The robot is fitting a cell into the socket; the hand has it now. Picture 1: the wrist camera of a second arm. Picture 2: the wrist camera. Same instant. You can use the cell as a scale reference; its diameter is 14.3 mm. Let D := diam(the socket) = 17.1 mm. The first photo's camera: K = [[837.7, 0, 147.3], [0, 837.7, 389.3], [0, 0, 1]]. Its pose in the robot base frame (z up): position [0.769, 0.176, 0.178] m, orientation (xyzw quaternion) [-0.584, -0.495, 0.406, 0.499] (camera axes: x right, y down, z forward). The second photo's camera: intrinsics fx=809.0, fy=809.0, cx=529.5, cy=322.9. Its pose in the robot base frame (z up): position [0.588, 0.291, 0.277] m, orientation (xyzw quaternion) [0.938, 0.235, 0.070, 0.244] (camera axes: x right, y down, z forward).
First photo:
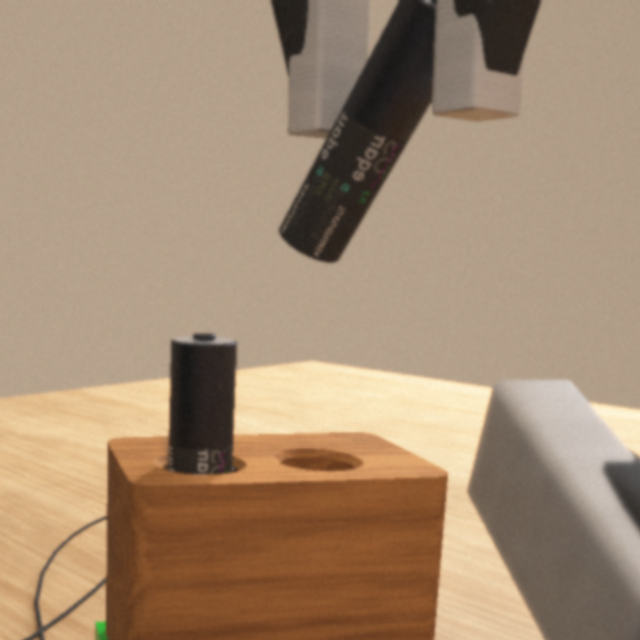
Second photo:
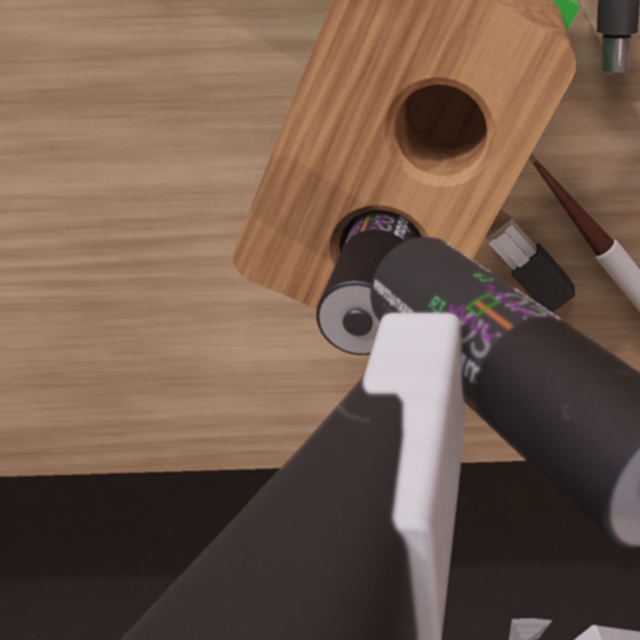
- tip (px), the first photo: [308, 245]
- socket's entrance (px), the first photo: [317, 459]
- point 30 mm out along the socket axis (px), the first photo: [324, 326]
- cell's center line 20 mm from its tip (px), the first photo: [356, 159]
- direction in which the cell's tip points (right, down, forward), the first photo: [-0.36, 0.75, 0.55]
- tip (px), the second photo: [417, 285]
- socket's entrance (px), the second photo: [440, 133]
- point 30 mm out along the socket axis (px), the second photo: [424, 190]
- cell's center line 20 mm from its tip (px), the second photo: [494, 347]
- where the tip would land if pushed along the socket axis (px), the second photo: [444, 171]
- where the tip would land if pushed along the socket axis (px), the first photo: [296, 464]

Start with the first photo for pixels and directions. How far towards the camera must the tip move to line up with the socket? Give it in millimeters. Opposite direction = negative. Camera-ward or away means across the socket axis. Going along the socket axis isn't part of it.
-5.7

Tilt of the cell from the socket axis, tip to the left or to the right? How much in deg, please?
25.0 degrees left

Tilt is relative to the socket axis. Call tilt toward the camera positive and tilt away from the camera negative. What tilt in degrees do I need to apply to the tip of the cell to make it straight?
+21.8°

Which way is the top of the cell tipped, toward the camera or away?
toward
